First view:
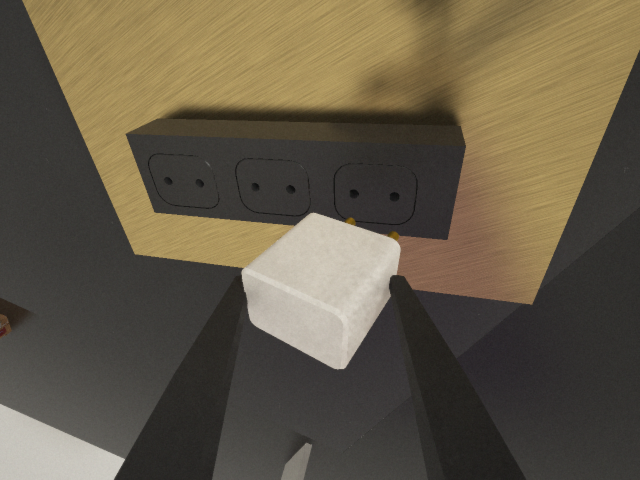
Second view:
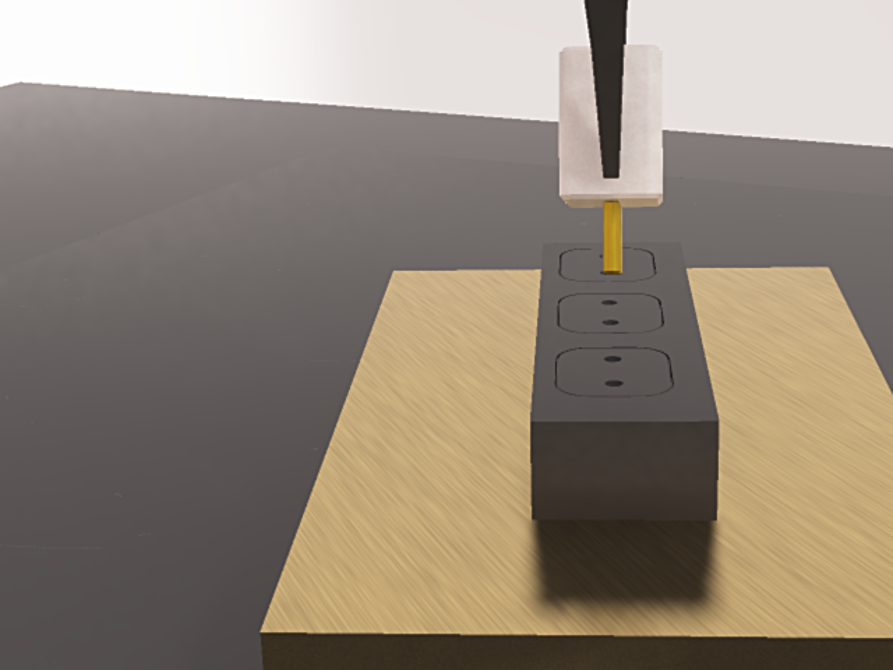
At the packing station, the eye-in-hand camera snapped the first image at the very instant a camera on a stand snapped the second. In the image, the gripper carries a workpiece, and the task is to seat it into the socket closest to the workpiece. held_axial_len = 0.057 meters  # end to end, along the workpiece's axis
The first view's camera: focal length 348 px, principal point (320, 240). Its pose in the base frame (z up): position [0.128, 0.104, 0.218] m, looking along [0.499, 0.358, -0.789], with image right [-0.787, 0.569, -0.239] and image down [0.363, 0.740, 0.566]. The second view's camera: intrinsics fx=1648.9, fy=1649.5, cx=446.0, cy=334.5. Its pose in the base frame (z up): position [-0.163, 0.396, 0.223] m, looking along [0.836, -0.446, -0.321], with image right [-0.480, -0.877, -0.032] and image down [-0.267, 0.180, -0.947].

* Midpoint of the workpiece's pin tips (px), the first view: (372, 228)
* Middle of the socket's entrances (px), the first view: (373, 195)
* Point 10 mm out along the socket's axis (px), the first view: (371, 205)
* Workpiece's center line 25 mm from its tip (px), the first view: (342, 262)
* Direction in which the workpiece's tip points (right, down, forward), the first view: [0.53, -0.51, 0.68]
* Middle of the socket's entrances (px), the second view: (613, 370)
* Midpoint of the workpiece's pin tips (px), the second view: (612, 274)
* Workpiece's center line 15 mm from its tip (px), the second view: (612, 216)
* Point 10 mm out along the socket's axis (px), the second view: (613, 335)
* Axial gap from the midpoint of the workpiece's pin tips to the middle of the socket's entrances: 27.9 mm
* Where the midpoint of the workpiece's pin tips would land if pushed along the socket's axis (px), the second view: (612, 374)
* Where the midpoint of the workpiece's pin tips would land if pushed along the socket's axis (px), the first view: (379, 196)
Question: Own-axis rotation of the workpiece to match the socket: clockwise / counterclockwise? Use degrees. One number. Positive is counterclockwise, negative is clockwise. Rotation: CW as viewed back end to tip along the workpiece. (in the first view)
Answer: +3
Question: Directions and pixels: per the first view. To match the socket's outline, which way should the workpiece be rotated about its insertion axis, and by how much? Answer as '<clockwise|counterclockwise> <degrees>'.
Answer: counterclockwise 3
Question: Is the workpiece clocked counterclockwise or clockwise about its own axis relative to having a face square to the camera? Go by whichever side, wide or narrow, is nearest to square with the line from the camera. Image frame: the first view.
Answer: Counterclockwise
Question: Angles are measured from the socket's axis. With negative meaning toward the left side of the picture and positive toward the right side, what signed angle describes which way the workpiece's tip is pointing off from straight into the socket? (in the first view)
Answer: +18°
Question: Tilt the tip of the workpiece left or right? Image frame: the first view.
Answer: Left
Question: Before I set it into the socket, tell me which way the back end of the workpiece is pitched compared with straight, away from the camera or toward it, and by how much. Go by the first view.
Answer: Away from the camera by 3°
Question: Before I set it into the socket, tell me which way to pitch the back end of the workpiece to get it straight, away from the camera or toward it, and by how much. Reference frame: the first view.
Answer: Toward the camera by 3°
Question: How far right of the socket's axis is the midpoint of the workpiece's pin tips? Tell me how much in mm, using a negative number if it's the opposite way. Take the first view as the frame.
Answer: +2.6
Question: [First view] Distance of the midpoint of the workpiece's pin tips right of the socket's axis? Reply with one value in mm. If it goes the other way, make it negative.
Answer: +2.6
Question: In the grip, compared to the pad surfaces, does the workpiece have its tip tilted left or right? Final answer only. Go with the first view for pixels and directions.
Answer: Right
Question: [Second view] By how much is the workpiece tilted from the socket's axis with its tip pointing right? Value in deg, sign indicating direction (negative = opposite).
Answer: 0
